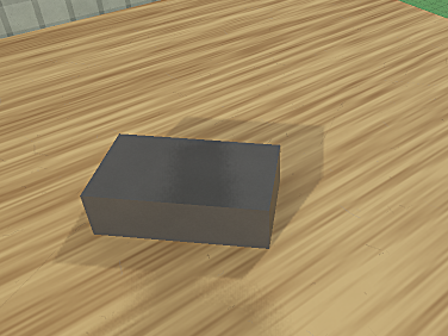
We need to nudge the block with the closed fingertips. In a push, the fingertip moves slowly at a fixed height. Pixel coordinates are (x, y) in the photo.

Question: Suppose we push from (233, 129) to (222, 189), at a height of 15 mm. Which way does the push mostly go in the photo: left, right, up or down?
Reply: down

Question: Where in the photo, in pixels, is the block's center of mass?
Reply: (190, 188)

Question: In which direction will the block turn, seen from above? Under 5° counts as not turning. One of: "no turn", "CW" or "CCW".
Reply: CW
